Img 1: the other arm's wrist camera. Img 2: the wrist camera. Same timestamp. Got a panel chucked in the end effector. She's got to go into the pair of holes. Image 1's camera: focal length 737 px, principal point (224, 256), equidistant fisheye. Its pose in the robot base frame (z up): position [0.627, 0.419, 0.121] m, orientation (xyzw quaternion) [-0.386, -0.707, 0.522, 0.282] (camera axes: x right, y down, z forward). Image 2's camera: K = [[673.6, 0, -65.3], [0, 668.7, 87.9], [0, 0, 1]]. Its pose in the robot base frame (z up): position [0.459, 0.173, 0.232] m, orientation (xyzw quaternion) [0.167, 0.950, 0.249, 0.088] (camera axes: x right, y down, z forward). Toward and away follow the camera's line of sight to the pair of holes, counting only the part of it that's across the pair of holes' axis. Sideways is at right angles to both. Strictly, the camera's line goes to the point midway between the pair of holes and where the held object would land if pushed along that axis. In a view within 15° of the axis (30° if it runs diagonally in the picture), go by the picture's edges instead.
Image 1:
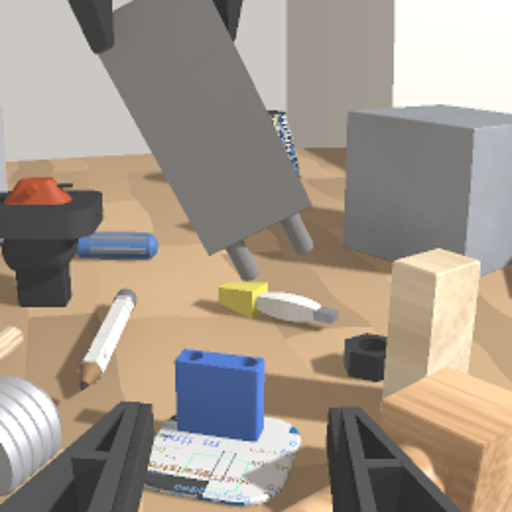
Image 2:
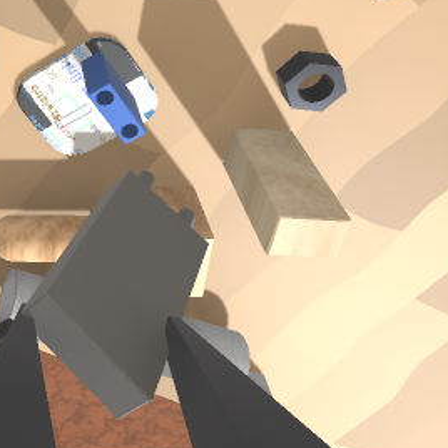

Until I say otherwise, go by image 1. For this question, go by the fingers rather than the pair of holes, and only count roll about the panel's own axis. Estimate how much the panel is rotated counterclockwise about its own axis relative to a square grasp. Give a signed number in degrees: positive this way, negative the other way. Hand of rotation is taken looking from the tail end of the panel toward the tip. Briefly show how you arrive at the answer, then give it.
Across its tip, its midline runs from (242, 280) to (313, 246)
Square in the fingers, that would run from (250, 287) to (304, 240)
So it's rolled about 32° clockwise
So: -32

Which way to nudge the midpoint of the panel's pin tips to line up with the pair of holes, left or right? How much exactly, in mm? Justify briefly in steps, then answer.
Tip at (278, 263), pair of holes at (219, 358)
Gap along the axis ≈ 30.4 mm
Pushed straight in, it lands at (276, 361)
Its miss has a component of 56.6 px right
Scale that way ≈ 3.37 px/mm
Offset = 56.6 / 3.37 = 16.8 mm
So: left, 16.8 mm

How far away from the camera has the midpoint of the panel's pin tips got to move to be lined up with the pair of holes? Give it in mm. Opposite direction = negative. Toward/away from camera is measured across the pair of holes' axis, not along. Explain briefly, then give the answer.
Image 1: tip at (278, 263), pair of holes at (219, 358)
Image 2: tip at (166, 196), pair of holes at (117, 114)
Let g be the gap along the axis, d the offset away from image 1's camera, and s the offset to the right in image 1
s ≈ 16.8 mm
In image 1 it looks 26.6 mm out along the axis: 0.9 g + 0.43 d - 0.02 s = 26.6
In image 2 it looks 7.8 mm across the axis (right is positive): 0.85 d + 0.53 s = 7.8
Solving: g = 30.5 mm, d = -1.3 mm
So: 1.3

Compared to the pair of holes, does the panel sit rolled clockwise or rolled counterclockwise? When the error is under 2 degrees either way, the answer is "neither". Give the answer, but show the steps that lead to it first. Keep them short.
Across its tip, its midline runs from (242, 280) to (313, 246)
Matched to the pair of holes, that would run from (243, 274) to (314, 252)
So it's rolled about 20° counterclockwise
So: counterclockwise

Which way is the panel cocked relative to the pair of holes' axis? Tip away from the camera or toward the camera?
away

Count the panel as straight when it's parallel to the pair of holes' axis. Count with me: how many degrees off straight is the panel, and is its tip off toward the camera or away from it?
10 degrees, away from the camera.

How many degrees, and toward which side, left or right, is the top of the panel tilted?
25 degrees, left
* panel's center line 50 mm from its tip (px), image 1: (198, 108)
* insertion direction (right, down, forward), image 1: [0.00, 0.95, 0.30]
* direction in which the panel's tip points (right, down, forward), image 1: [0.44, 0.81, 0.39]
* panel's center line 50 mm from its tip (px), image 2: (122, 279)
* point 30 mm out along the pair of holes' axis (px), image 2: (131, 165)
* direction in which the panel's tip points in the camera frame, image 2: [0.51, -0.31, 0.81]
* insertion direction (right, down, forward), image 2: [0.08, -0.50, 0.86]
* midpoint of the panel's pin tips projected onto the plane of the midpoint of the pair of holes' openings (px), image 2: (148, 142)

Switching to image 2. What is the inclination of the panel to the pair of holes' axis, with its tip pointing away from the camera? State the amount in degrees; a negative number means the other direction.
18
